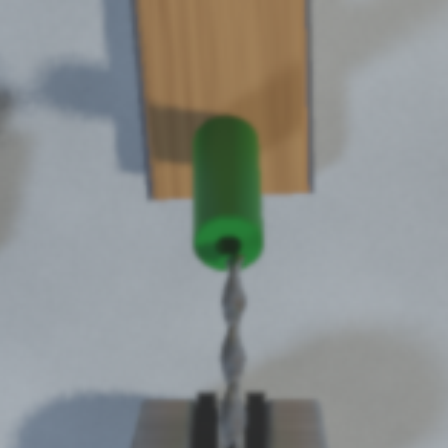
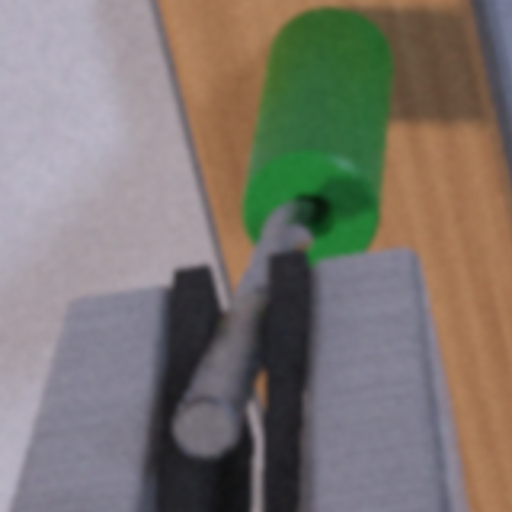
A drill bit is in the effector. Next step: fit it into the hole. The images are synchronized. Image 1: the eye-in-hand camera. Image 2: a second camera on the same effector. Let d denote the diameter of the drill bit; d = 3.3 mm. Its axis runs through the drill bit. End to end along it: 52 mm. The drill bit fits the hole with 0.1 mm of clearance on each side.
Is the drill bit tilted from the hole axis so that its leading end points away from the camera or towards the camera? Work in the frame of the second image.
away
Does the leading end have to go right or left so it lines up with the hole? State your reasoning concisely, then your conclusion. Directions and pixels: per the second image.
Leading end at [294, 219], hole at [310, 216]
Gap along the axis ≈ 1.7 mm
Pushed straight in, it lands at [296, 207]
Its miss has a component of 14.9 px left
Scale that way ≈ 14.83 px/mm
Offset = 14.9 / 14.83 = 1.0 mm
So: right
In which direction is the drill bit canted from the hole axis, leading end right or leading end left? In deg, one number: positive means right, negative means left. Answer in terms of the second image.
3
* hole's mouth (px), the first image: [228, 245]
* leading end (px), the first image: [235, 259]
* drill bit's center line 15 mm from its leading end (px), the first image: [233, 360]
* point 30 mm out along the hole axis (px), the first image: [232, 410]
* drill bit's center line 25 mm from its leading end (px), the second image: [257, 306]
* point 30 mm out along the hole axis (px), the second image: [277, 464]
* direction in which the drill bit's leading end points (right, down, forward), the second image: [0.08, -0.03, 1.00]
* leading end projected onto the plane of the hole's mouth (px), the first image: [234, 250]
